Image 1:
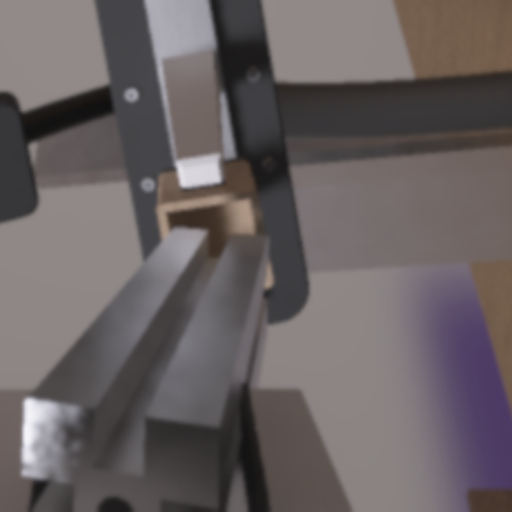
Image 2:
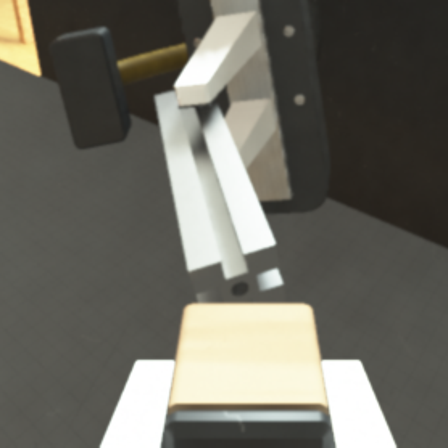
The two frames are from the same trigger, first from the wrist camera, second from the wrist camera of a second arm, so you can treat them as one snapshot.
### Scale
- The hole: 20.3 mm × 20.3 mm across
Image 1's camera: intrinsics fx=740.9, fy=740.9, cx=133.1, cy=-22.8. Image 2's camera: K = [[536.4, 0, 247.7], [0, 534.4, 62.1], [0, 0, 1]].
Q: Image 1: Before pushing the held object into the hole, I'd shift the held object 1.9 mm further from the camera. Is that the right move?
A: No. Tilt the held object's tail end 9 deg to the right and 14 deg further from the camera, pivoting on its tip. Turn it 11 deg anticlockwise, as seen from its tail end. Then make that move, and guide it straight in.
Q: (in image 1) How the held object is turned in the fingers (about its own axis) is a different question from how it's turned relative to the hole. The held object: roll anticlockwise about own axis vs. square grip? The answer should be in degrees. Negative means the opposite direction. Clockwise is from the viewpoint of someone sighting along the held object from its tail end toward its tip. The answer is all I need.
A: -3
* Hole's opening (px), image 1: (215, 246)
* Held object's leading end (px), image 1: (219, 280)
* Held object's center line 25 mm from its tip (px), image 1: (202, 318)
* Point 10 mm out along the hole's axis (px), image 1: (217, 266)
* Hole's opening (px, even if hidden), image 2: (248, 357)
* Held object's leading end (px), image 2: (240, 289)
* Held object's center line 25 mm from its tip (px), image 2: (219, 218)
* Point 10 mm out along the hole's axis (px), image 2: (248, 319)
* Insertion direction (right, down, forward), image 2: [0.00, 0.27, -0.96]
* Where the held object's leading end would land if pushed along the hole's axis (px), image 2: (238, 357)
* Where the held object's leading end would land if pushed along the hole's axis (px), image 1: (214, 238)
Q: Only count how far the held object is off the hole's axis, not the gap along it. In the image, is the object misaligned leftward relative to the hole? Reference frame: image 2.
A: Yes
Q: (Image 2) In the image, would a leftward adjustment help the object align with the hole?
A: No
